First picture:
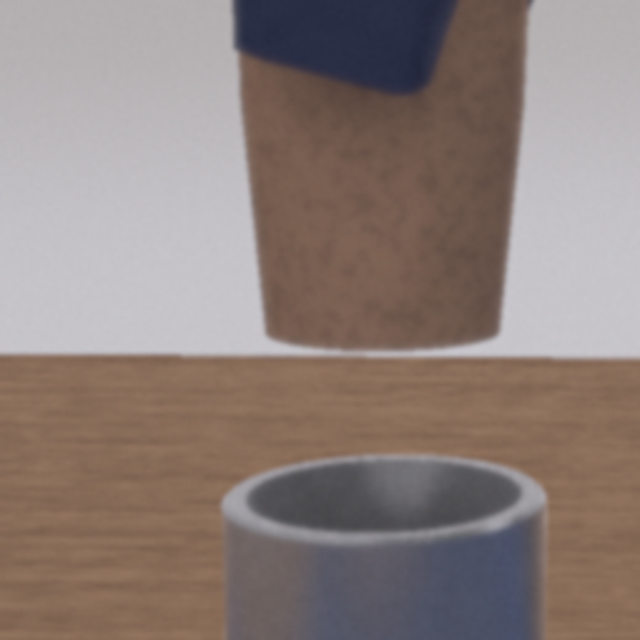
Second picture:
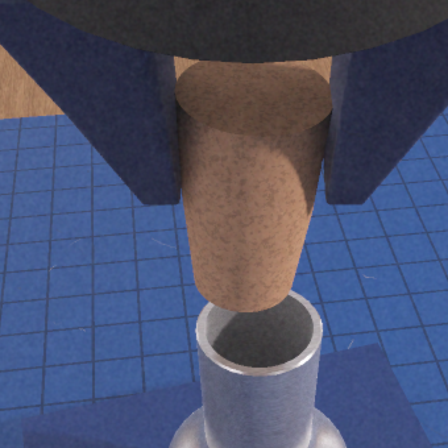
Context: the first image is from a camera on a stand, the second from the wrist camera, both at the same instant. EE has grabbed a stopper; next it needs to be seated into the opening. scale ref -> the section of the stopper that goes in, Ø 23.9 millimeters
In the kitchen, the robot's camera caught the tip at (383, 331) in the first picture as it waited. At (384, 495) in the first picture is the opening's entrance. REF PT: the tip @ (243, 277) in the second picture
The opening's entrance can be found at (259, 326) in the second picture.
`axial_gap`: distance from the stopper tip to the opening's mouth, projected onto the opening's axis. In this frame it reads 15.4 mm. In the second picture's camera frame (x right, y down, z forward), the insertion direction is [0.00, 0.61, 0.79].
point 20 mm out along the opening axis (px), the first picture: (381, 271)
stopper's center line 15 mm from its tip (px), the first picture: (383, 158)
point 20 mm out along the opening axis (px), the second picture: (259, 256)
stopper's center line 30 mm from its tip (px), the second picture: (251, 144)
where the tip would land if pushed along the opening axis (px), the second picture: (244, 329)
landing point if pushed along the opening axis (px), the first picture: (385, 505)

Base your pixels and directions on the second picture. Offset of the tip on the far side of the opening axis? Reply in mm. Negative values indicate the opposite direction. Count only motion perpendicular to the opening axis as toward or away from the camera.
-1

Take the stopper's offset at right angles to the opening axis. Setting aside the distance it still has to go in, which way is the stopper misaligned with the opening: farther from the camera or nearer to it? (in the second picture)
Nearer

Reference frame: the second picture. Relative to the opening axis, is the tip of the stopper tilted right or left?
left

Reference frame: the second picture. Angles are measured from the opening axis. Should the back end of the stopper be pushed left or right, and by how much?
Left, 3°

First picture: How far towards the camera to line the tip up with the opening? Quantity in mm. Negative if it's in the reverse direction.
-3

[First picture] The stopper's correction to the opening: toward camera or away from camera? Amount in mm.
Away from camera, 3 mm.
